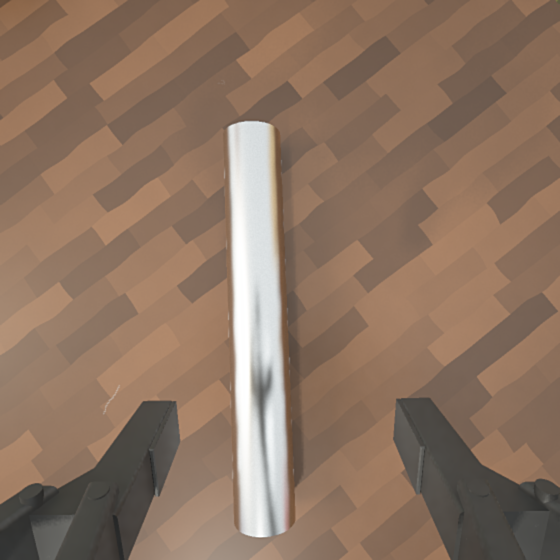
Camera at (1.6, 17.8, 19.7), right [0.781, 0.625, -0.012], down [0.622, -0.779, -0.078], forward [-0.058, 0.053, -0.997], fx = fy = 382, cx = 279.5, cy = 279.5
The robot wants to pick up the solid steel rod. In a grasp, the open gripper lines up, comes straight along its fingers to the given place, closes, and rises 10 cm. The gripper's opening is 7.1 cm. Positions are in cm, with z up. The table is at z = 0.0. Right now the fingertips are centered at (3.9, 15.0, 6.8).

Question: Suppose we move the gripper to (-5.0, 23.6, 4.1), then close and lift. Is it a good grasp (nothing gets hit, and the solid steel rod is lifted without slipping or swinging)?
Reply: No.

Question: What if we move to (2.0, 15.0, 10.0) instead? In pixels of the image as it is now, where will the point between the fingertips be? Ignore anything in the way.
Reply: (227, 405)

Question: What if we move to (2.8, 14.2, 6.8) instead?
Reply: (244, 417)
